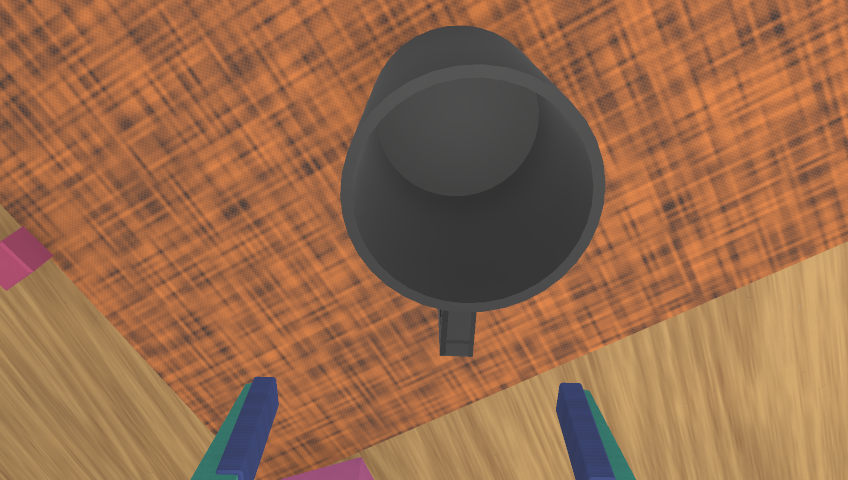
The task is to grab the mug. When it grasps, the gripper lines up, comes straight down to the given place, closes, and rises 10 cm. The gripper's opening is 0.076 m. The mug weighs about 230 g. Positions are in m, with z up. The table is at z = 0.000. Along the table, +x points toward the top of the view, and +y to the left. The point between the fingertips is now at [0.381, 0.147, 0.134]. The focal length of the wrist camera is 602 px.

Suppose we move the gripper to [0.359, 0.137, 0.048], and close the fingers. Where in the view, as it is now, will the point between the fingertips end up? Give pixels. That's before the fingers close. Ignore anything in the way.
[445, 298]

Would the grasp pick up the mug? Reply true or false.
true
